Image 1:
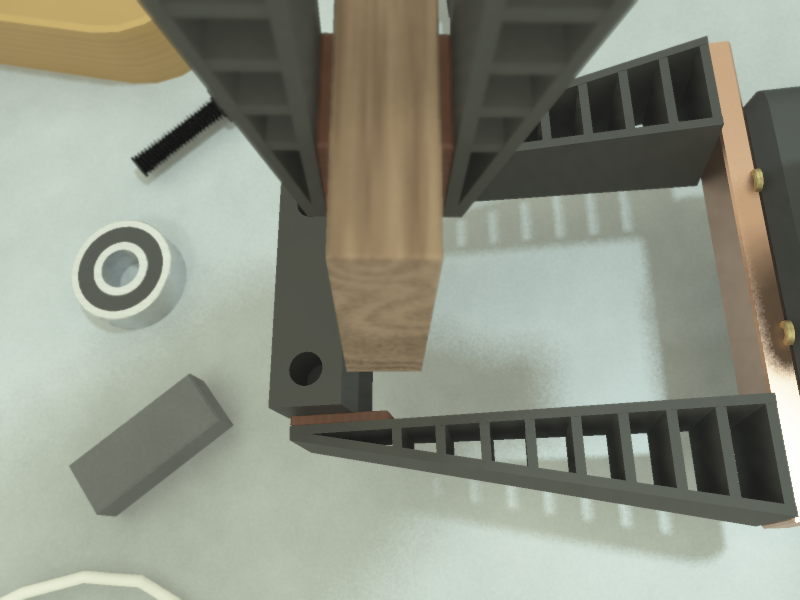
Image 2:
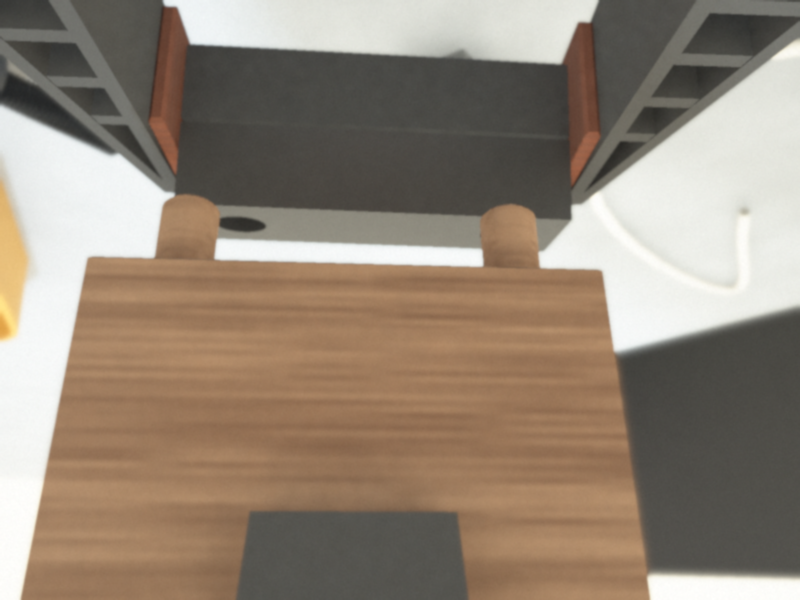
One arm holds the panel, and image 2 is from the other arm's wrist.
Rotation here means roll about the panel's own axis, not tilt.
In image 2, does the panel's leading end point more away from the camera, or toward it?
away
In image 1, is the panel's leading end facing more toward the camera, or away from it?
away
